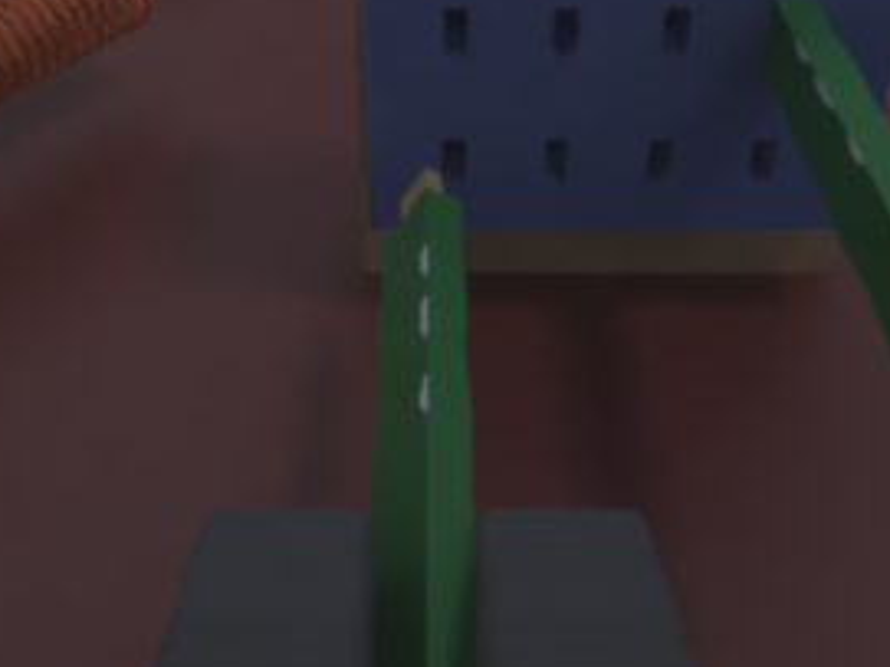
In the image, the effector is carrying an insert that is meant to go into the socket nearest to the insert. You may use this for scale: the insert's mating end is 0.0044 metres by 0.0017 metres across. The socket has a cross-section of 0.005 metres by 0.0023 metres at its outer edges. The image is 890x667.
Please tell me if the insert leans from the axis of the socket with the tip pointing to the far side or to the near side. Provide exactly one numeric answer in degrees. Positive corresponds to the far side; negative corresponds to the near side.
0
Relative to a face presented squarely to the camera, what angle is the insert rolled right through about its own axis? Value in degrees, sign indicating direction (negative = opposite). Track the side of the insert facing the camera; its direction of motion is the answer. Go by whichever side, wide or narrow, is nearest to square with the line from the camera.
30
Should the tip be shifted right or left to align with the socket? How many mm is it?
Right, 3.0 mm
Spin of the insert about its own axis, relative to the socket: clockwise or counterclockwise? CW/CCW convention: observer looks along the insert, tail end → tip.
Clockwise
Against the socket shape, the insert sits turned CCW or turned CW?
CW
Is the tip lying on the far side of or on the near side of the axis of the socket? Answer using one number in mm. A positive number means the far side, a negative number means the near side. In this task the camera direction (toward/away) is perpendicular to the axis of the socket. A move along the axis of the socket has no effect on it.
-0.9
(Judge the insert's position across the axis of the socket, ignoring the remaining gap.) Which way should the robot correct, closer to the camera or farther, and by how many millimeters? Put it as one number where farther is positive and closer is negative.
+0.9 mm
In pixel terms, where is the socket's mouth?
x=453, y=160
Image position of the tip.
x=421, y=188
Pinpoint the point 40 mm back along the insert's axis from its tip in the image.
x=420, y=617
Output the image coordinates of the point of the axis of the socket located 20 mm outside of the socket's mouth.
x=459, y=317
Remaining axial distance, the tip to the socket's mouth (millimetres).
5.0 mm
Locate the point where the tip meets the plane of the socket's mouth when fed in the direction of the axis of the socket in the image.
x=421, y=154
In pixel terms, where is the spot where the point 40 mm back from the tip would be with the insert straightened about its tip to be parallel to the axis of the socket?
x=420, y=617
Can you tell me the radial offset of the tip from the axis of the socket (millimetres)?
3.1 mm
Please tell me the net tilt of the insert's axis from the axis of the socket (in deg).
0 degrees
